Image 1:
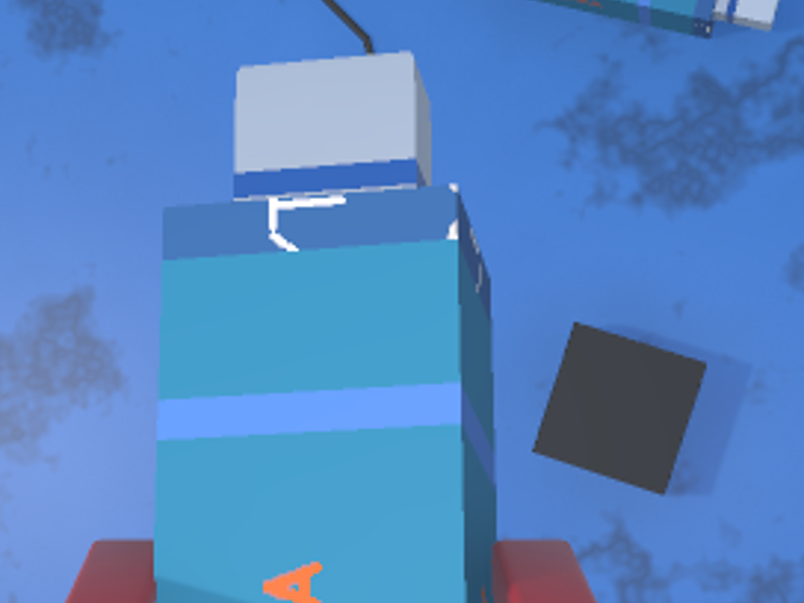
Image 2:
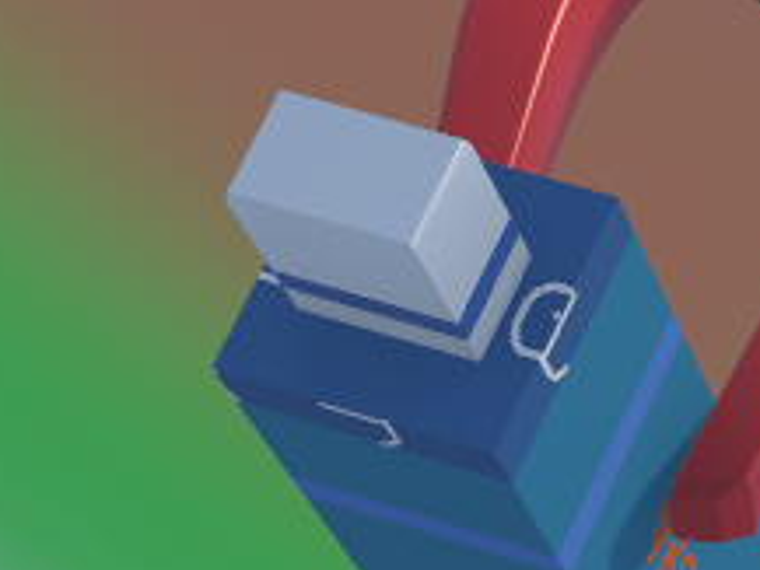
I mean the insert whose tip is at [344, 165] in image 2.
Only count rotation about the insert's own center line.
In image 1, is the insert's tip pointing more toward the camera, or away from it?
Away
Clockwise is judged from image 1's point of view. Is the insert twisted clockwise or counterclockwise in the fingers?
Counterclockwise
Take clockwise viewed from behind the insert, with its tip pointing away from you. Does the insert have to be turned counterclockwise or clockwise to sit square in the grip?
Clockwise
